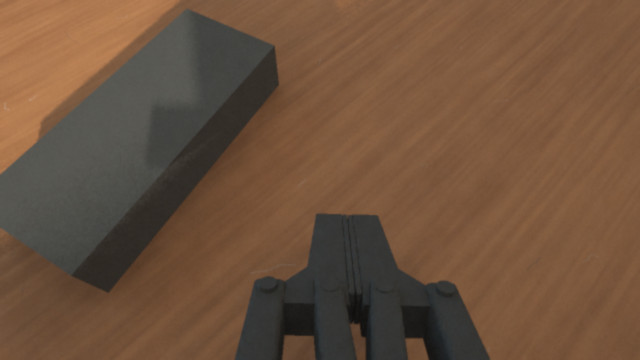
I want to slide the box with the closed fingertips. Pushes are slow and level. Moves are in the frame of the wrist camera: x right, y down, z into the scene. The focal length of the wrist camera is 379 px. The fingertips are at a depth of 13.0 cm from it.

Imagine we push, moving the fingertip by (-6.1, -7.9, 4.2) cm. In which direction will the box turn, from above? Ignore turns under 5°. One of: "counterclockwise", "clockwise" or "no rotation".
counterclockwise

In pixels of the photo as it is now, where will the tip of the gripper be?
(205, 42)

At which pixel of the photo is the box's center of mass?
(152, 133)

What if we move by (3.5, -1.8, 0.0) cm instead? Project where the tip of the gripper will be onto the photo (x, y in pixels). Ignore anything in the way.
(449, 176)

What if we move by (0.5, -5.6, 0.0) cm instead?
(359, 65)

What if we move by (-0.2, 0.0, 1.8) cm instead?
(339, 222)

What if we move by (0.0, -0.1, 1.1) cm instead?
(344, 220)
